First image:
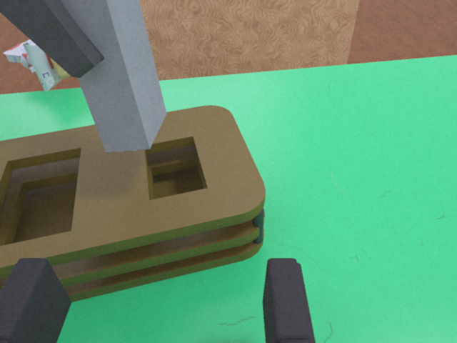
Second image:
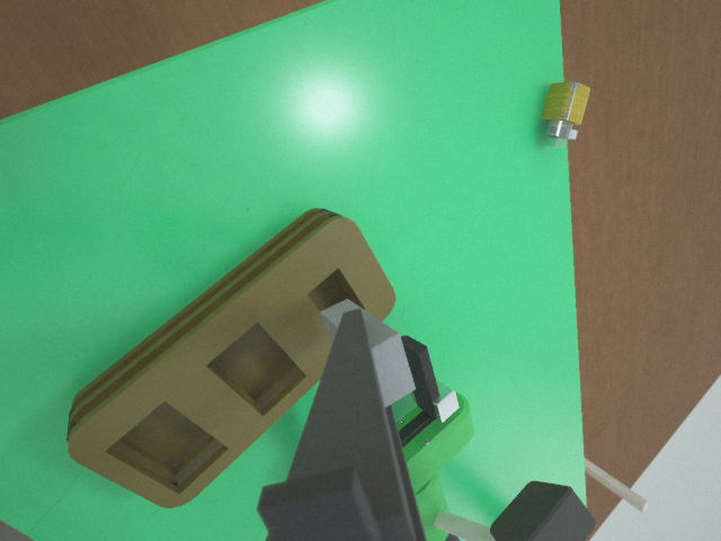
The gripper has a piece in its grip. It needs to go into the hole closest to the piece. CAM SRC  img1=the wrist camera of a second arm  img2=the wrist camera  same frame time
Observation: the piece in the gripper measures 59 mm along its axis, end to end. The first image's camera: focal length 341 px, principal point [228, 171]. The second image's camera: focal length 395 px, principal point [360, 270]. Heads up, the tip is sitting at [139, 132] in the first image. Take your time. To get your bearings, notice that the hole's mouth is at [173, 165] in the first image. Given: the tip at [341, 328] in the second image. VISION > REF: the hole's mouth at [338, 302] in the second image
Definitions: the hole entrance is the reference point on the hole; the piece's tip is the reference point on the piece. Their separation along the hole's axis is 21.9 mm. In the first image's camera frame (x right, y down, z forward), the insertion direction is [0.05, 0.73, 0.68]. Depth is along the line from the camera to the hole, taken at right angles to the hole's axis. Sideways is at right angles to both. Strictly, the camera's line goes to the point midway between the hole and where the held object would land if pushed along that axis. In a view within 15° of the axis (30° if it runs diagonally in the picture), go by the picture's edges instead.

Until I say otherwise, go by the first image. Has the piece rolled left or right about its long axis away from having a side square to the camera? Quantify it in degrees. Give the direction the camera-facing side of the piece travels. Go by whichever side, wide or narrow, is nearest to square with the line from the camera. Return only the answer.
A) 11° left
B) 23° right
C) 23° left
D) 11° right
C
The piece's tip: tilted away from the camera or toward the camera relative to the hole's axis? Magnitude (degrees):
Toward, 9°
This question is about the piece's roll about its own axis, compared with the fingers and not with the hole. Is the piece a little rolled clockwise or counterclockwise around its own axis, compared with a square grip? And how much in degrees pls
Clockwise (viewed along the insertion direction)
0°
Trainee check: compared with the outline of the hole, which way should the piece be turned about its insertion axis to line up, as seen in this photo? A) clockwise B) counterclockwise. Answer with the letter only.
B
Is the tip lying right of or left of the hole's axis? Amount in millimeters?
Left, 11.2 mm
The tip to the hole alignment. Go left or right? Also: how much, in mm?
Right, 11.2 mm
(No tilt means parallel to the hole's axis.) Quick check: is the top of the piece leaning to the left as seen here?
Yes.
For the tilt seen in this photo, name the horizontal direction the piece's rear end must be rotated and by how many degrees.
Right, 2°
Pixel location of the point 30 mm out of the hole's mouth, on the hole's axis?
[161, 111]
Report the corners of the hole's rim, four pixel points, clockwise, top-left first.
[143, 145], [193, 136], [207, 188], [149, 200]
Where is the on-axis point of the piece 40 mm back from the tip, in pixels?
[109, 34]
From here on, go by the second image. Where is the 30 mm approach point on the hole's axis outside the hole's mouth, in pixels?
[363, 321]
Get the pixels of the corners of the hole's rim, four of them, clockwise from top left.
[306, 294], [338, 267], [365, 309], [337, 335]
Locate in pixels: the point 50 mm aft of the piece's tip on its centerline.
[382, 363]
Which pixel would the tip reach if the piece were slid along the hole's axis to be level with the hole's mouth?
[324, 314]
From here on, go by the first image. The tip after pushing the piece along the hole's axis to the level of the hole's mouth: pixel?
[149, 169]
